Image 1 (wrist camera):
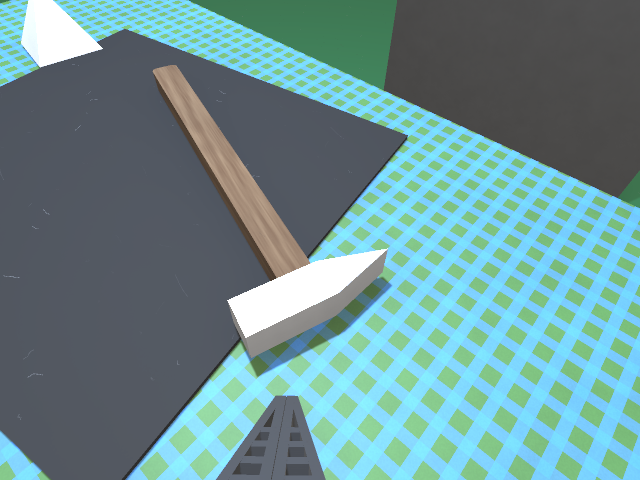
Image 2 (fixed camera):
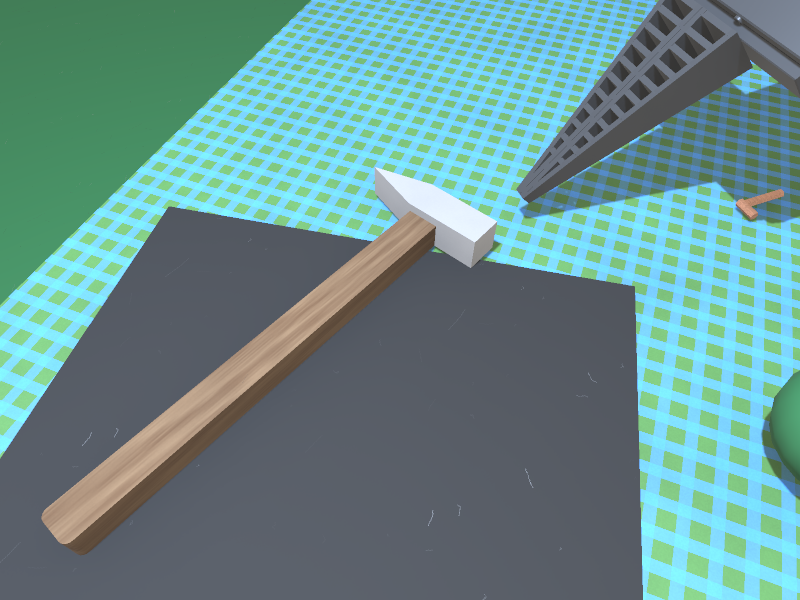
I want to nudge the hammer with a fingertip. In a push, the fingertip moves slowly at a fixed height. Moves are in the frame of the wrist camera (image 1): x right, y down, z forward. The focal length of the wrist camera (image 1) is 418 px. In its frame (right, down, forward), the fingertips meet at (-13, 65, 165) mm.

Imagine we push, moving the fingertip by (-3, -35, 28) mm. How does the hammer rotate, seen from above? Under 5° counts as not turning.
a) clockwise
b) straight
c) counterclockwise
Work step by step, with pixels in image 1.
The push goes from (286, 404) to (285, 305).
In image 1, it goes mostly up.
The center of mass is at (285, 271). Projected to the push's height, it's at (285, 264).
The push's line passes through the center of mass.
Pushing up, through the center of mass, slides it with almost no turn.
Answer: b

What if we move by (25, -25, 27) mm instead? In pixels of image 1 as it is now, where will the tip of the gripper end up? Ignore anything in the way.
(346, 327)

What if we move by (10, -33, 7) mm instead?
(312, 316)
